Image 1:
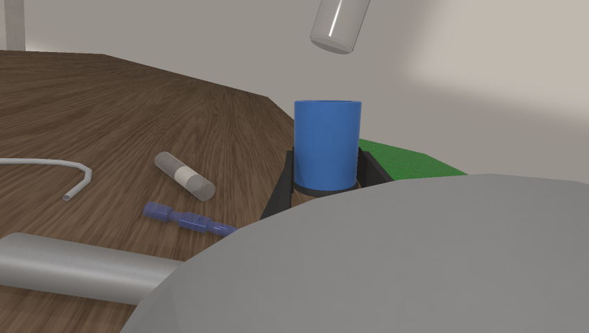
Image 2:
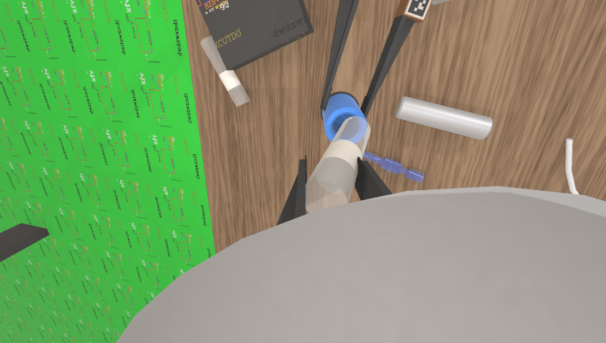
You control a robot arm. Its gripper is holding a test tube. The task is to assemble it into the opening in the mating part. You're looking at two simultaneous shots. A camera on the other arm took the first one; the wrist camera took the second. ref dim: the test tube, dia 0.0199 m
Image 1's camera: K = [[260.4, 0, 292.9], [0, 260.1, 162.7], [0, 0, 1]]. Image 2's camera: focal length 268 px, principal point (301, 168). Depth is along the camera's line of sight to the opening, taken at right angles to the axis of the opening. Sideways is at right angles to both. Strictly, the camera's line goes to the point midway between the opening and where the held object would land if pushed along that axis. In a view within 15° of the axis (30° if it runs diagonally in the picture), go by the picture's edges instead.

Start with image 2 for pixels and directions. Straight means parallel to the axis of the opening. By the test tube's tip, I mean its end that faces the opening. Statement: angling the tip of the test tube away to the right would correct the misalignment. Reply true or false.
false
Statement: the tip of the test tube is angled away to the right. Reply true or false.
true
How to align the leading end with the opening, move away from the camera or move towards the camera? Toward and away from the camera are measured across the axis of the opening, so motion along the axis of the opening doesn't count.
Away
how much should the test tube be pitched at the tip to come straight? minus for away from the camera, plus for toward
+9°
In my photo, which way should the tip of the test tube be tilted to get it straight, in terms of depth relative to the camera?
Toward the camera
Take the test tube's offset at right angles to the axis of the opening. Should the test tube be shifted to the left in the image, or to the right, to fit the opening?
It should be shifted to the left.
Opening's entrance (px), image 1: (327, 101)
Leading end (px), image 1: (330, 46)
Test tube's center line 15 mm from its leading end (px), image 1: (342, 10)
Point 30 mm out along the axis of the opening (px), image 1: (330, 34)
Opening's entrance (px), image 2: (346, 128)
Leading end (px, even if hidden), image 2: (355, 129)
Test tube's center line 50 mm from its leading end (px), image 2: (341, 161)
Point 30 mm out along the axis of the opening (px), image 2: (351, 144)
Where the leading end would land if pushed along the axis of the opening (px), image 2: (350, 118)
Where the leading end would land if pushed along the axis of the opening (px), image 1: (328, 101)
